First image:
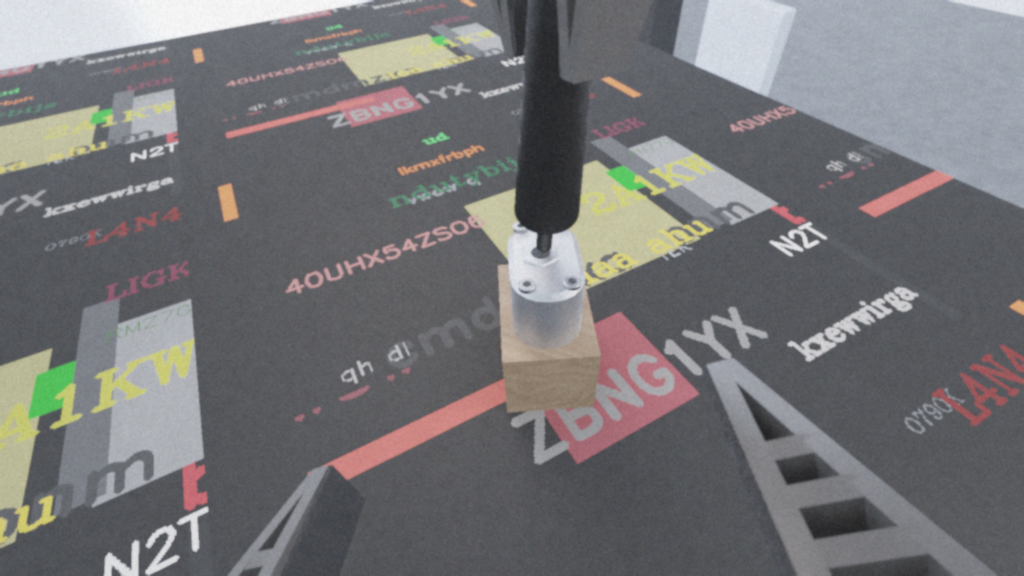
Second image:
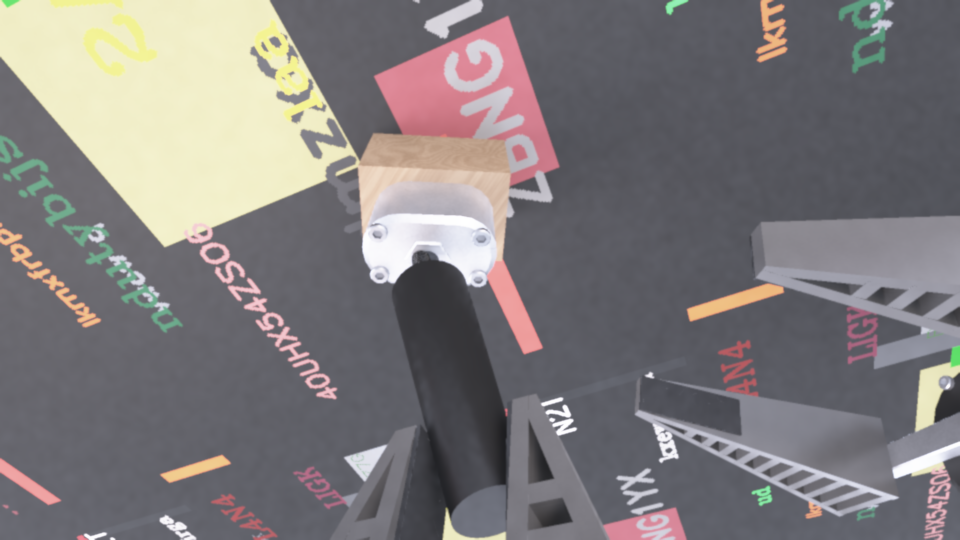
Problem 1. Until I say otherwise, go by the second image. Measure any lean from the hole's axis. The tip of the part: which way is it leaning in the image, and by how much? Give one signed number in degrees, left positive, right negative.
12°

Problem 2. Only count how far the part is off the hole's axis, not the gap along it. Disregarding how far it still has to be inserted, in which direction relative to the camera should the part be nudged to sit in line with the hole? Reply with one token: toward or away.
away

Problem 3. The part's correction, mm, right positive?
2.4 mm

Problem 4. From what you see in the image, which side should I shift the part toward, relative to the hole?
The right

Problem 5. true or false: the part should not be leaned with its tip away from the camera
true

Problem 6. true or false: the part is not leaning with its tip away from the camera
false
